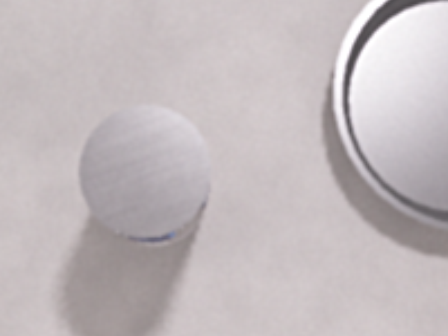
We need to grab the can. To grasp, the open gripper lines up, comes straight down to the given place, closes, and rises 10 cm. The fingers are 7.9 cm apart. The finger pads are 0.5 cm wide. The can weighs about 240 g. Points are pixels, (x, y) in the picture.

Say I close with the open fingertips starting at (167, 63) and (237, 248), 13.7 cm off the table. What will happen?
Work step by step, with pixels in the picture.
Way in: clear.
Between the pads: nothing. They close 0.3 cm short of it.
Answer: The fingers miss it, and close on air.
